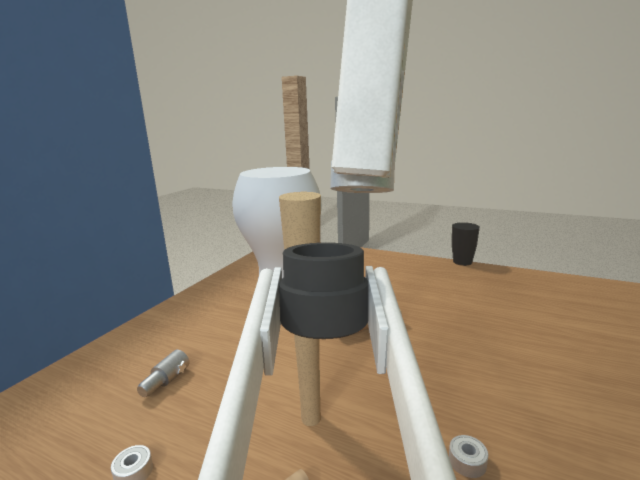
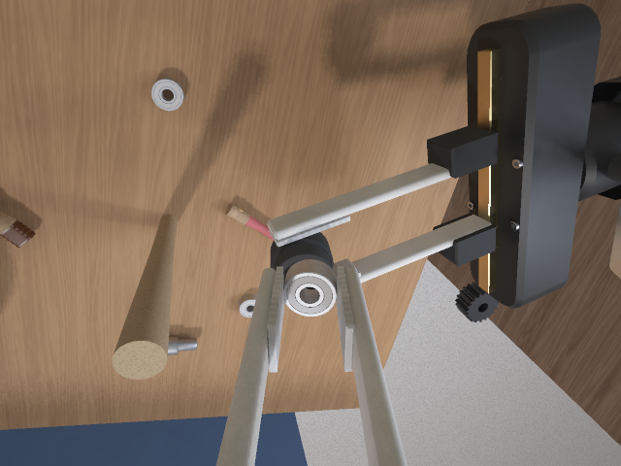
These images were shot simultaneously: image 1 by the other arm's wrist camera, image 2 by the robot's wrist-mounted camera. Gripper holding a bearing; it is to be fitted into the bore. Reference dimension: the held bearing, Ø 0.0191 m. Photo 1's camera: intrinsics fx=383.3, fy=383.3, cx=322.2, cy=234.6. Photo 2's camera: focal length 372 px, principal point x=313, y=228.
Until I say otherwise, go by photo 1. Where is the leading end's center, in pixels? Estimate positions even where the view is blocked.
x=361, y=189
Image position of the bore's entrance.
x=323, y=250
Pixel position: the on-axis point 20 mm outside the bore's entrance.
x=322, y=186
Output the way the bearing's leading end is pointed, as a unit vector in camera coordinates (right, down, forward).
[-0.04, 1.00, 0.01]
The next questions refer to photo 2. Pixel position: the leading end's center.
x=311, y=281
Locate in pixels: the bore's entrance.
x=304, y=279
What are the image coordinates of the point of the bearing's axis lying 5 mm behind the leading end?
x=310, y=289
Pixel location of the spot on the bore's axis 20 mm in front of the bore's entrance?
x=309, y=309
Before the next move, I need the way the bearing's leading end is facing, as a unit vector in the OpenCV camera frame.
[0.06, -0.44, 0.90]
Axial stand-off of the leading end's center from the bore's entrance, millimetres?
19 mm
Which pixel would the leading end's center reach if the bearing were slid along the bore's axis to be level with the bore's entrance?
x=306, y=254
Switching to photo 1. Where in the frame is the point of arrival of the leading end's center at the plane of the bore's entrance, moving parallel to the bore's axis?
x=361, y=251
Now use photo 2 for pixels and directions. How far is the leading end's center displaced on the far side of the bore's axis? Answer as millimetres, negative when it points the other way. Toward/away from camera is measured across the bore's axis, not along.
-12
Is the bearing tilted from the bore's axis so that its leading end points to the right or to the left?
Right
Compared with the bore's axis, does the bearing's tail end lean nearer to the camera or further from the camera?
Nearer
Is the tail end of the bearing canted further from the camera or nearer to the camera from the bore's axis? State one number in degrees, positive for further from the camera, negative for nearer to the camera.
-2
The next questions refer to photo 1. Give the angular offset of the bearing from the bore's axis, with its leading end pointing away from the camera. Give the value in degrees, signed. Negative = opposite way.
-10
